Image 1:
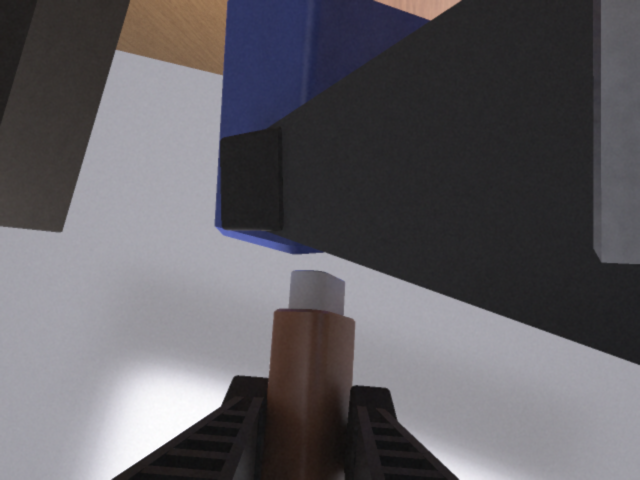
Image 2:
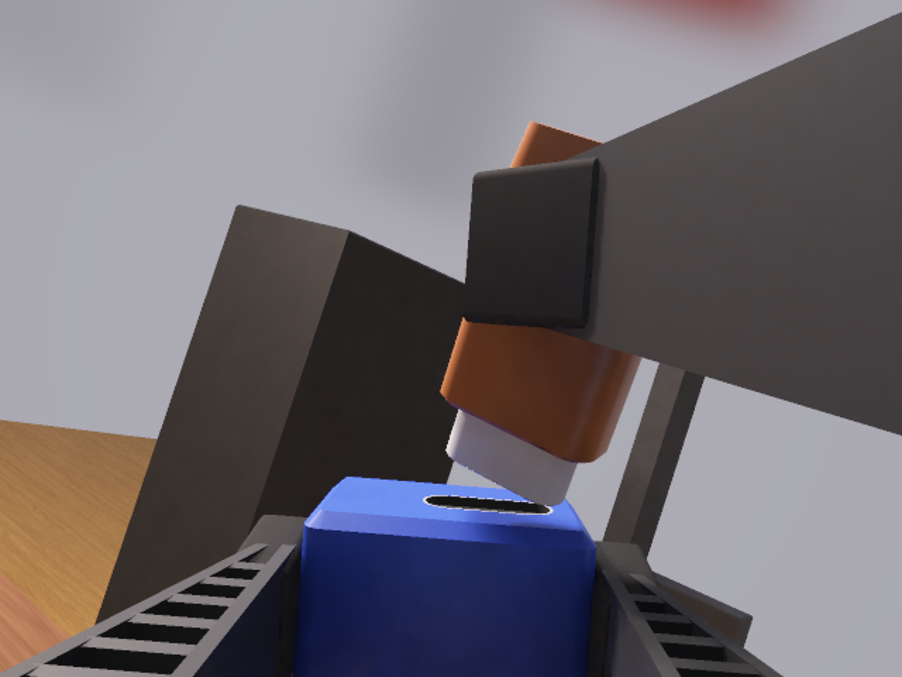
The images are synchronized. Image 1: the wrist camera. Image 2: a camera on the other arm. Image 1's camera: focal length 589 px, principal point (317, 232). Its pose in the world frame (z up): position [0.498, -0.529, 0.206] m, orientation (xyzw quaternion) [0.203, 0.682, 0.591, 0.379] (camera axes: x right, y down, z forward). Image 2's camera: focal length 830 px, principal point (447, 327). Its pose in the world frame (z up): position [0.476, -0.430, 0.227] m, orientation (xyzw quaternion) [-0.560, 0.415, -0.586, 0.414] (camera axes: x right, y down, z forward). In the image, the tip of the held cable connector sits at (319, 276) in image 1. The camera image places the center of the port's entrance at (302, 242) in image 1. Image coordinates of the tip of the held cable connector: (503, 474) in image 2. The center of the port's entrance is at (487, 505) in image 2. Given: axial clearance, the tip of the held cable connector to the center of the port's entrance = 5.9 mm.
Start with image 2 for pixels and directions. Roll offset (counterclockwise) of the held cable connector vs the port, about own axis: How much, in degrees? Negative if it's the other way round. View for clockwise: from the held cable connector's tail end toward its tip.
-26

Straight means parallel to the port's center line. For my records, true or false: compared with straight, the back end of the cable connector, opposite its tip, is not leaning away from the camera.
True

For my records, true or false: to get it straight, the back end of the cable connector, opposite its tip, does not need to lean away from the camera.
False

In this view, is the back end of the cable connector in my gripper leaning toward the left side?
No

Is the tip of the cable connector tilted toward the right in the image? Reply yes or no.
no

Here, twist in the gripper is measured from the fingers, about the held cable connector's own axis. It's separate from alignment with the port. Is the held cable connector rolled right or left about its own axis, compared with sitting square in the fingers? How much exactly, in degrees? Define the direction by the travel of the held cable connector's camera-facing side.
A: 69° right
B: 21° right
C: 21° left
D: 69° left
B

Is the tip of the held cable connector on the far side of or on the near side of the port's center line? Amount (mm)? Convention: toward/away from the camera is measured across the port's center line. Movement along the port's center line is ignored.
Near side, 7.7 mm

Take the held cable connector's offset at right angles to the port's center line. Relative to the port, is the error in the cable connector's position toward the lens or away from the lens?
Toward the lens
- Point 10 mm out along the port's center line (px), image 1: (299, 286)
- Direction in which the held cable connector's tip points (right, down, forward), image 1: [0.06, -0.97, 0.22]
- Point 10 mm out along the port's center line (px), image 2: (492, 436)
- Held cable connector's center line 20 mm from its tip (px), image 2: (549, 340)
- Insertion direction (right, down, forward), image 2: [-0.07, 1.00, 0.00]
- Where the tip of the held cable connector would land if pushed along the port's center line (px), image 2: (500, 517)
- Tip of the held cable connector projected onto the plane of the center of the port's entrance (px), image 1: (321, 248)

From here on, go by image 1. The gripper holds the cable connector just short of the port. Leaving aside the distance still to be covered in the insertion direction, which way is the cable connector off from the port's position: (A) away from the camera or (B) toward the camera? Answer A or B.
B

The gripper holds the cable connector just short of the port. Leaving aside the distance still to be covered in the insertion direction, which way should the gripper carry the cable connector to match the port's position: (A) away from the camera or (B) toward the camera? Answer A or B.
A
